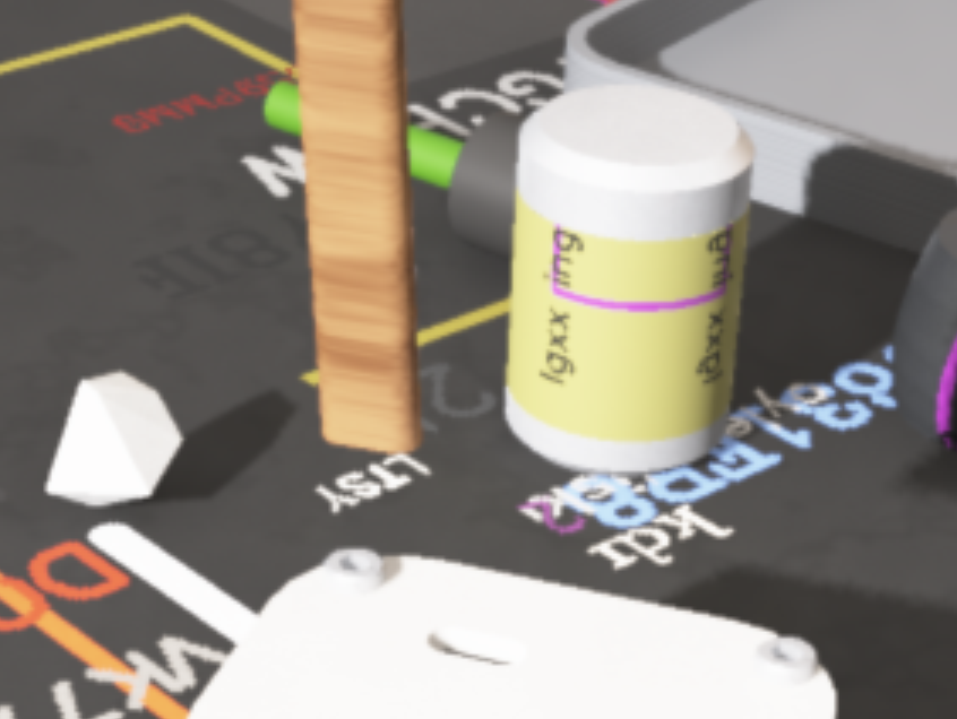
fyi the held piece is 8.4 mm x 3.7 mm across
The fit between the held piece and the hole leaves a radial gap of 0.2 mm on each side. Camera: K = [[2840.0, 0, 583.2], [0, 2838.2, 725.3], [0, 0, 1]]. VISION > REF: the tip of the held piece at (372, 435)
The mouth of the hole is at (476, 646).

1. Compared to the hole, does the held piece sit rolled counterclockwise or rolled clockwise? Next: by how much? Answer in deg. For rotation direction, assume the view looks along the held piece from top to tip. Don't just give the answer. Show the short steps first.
Across its tip, its midline runs from (324, 427) to (420, 444)
Matched to the hole, that would run from (324, 428) to (420, 443)
So it's rolled about 1° clockwise
So: clockwise, 1 deg
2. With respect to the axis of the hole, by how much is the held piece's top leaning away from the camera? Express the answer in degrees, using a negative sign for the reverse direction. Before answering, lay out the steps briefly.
If it were straight, the held piece would be seen about 60° from end-on
It's seen about 57° from end-on
Its top leans 60 - 57 = 3° towards the camera, so its tip points away from the camera
So: -3
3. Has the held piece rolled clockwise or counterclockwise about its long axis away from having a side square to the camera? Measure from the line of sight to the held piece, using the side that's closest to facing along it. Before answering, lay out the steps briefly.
Across its tip, its midline runs from (324, 427) to (420, 444)
Square to the camera, that would run from (321, 438) to (423, 433)
So it's rolled about 22° clockwise
So: clockwise
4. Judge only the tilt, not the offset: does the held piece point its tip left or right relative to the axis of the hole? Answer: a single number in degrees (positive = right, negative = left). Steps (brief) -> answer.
Tip at (372, 435)
30 mm back along its center line: (353, 100)
If it were straight, that would be at (378, 90)
The difference has a component of 23.9 px left
At about 13.28 px/mm, that's 23.9 / 13.28 = 1.8 mm
Its top leans asin(1.8 / 30) = 3° that way, so its tip points right
So: 3
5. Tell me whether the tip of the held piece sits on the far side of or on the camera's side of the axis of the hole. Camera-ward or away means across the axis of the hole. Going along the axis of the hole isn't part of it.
far side
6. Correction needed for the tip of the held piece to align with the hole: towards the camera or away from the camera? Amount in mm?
towards, 3.3 mm
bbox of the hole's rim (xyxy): [426, 627, 526, 665]
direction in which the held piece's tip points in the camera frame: [0.00, 0.78, 0.63]
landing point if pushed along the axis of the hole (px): (369, 621)
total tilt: 5 deg
